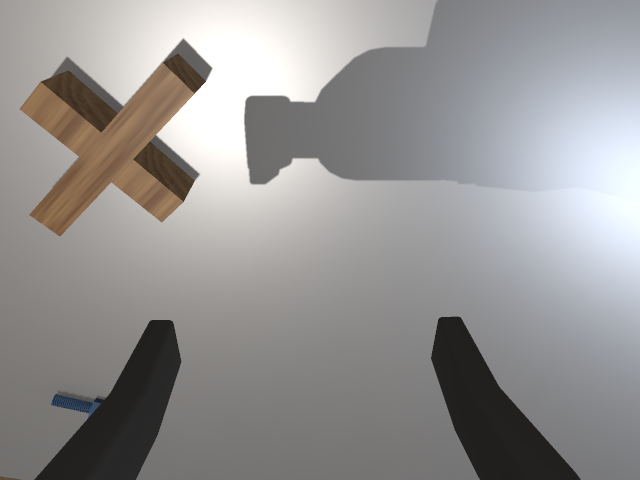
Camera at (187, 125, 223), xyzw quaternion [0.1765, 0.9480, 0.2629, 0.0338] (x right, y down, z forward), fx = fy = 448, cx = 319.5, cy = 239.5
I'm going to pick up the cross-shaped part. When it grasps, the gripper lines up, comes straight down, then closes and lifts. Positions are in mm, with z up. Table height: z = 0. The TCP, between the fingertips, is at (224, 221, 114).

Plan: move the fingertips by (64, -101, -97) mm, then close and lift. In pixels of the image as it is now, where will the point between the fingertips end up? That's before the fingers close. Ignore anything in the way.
(79, 60)

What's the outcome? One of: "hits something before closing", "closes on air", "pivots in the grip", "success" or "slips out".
hits something before closing
